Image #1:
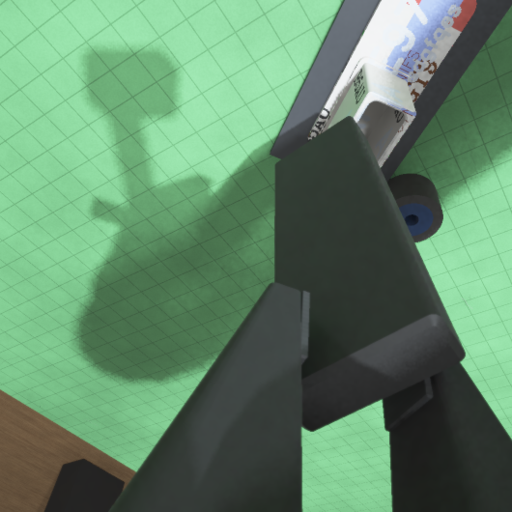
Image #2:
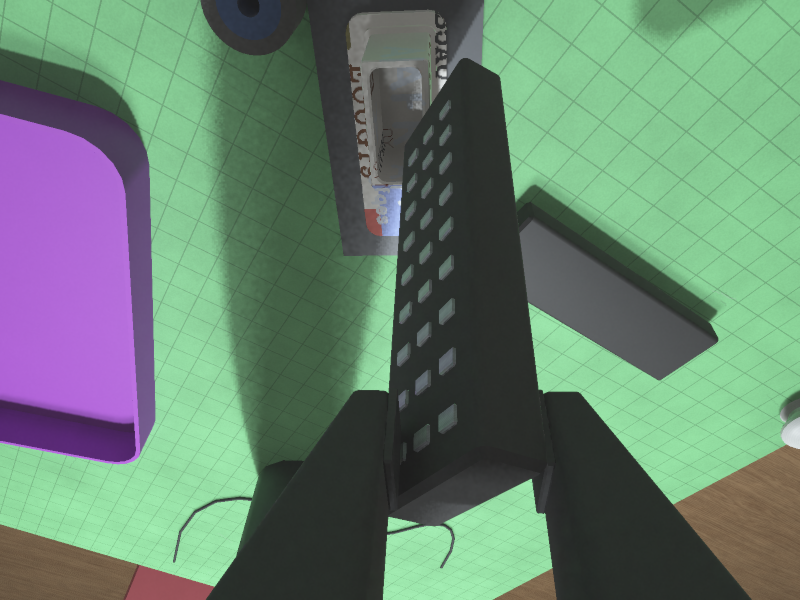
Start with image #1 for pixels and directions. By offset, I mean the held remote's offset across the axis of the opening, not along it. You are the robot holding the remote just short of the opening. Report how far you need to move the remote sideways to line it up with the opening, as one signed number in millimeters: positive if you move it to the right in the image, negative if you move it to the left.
+18.5 mm
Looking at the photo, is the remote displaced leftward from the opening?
Yes
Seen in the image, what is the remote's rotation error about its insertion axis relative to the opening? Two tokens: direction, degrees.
clockwise 31
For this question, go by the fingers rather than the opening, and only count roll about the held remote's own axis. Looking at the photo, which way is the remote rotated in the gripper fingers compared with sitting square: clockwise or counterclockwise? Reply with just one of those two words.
clockwise
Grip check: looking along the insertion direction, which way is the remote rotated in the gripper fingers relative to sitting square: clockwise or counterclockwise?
Clockwise
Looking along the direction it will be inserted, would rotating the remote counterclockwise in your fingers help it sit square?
Yes
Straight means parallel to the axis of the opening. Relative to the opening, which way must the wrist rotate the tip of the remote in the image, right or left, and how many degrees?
Right, 6 degrees
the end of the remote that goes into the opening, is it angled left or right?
left
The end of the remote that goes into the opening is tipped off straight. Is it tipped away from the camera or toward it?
away
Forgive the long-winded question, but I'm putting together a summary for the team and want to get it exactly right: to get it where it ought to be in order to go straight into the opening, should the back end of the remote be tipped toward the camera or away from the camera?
Away
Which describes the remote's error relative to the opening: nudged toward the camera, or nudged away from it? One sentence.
It's nudged toward the camera.
